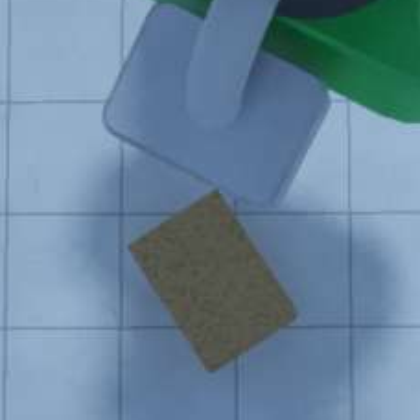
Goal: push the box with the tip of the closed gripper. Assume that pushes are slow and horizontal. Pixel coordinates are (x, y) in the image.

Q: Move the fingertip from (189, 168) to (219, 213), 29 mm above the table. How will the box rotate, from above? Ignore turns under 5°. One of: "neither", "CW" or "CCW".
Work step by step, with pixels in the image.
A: In the image, it goes mostly down.
The center of mass is at (214, 284). Projected to the push's height, it's at (212, 280).
The push's line passes right of the center of mass.
Pushing down, right of the center of mass, turns it clockwise.
Answer: CW
